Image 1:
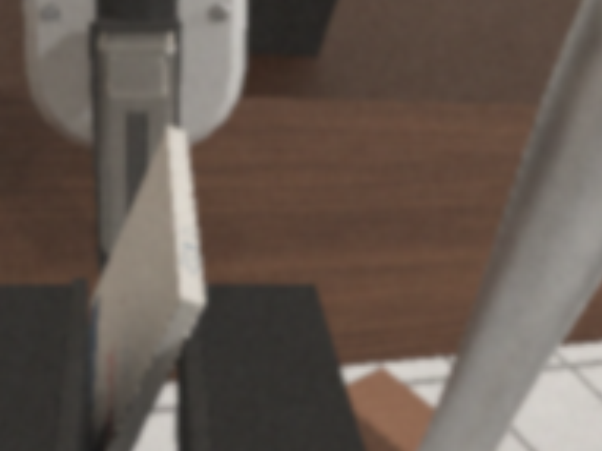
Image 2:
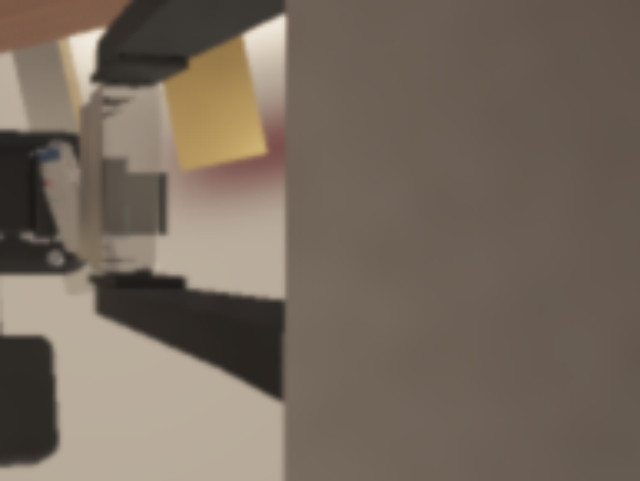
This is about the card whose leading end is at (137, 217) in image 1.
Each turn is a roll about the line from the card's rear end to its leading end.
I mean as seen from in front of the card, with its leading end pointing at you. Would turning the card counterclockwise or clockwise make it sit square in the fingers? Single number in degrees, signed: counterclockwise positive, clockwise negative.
-21
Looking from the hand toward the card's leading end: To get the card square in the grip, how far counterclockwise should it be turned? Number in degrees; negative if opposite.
21
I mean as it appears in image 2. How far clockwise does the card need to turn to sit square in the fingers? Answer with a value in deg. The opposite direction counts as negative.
21
